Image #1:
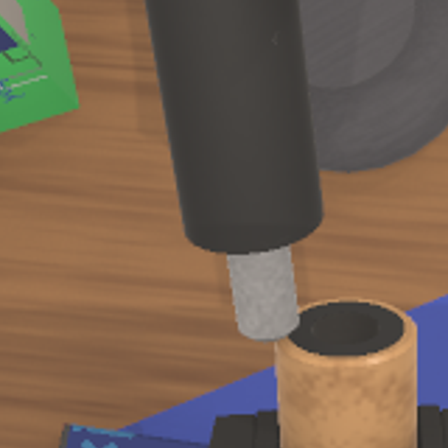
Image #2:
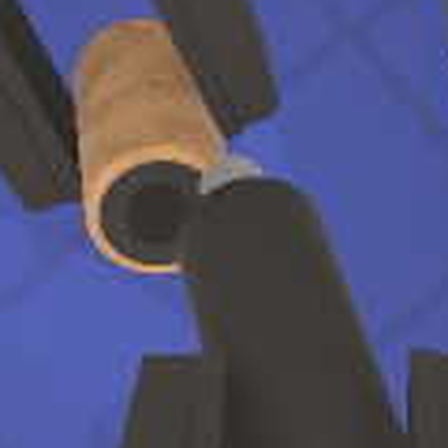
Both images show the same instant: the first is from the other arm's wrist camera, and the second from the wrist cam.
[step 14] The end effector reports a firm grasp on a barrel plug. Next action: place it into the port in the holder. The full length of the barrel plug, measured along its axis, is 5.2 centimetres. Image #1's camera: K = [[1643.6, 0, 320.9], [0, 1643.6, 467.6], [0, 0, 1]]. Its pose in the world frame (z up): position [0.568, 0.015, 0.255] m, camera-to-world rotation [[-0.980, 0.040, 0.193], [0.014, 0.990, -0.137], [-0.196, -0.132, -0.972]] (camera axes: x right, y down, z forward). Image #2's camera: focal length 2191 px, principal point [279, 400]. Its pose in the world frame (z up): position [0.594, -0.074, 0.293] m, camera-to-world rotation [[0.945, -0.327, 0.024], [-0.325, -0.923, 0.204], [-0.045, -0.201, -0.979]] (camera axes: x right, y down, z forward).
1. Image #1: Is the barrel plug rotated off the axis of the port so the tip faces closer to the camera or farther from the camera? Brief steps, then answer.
If it were straight, the barrel plug would be seen about 62° from end-on
It's seen about 60° from end-on
Its rear end leans 62 - 60 = 2° closer to the camera, so its tip points farther from the camera
Answer: Farther
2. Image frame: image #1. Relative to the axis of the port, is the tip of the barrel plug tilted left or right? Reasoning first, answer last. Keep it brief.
Tip at [269, 331]
20 mm back along its center line: [239, 122]
If it were straight, that would be at [257, 116]
The difference has a component of 18.0 px left
At about 12.12 px/mm, that's 18.0 / 12.12 = 1.5 mm
Its rear end leans asin(1.5 / 20) = 4° that way, so its tip points right
Answer: Right
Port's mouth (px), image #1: [345, 328]
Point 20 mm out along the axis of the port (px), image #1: [339, 115]
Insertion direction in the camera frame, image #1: [0.03, 0.84, 0.54]
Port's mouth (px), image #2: [160, 213]
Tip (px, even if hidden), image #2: [230, 179]
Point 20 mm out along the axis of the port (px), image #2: [180, 352]
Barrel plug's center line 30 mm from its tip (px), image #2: [291, 368]
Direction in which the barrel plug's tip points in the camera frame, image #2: [-0.17, -0.55, 0.82]
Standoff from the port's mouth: 0.3 mm
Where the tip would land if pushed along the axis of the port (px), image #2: [230, 177]
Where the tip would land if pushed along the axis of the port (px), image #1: [270, 334]
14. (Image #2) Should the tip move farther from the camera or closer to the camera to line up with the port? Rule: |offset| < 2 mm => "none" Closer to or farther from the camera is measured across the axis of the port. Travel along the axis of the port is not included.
Farther
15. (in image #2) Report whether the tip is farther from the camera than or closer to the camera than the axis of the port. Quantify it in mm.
Closer, 2.4 mm
